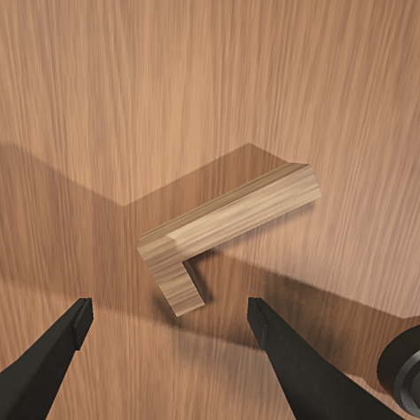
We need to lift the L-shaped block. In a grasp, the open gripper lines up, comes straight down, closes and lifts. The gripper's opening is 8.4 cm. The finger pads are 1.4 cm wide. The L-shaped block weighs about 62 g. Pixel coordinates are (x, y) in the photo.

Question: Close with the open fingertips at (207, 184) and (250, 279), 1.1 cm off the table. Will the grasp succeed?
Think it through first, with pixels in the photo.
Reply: Way in: clear.
The fingers overlap it by 1.6 cm from their tips.
Width at the pads: 2.3 cm
Once gripped, the pads press on it about 5° from head-on.
Weight: about 62 g
Center of mass: (211, 232), 1.4 cm horizontally from the middle of where it's gripped
The pads can hold that.
Answer: Yes.
